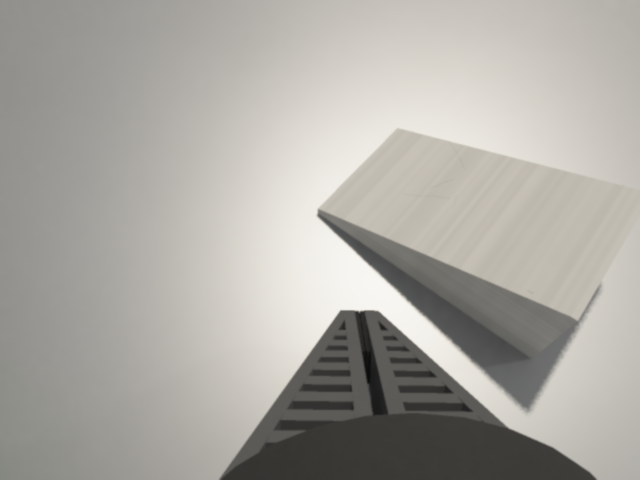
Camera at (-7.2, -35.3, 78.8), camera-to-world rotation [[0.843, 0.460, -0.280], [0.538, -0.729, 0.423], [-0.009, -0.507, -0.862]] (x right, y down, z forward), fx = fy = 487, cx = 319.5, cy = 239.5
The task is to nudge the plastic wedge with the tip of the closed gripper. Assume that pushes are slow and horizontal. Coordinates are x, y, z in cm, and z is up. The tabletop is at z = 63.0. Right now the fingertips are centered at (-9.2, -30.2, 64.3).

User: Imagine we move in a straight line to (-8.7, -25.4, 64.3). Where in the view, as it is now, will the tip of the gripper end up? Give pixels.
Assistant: (439, 223)

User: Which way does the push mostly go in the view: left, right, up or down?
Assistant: up

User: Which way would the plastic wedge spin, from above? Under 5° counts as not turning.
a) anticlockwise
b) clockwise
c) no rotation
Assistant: b

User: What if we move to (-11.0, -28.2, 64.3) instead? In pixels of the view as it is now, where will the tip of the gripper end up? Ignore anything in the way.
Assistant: (341, 250)

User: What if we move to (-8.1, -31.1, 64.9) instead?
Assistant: (376, 363)
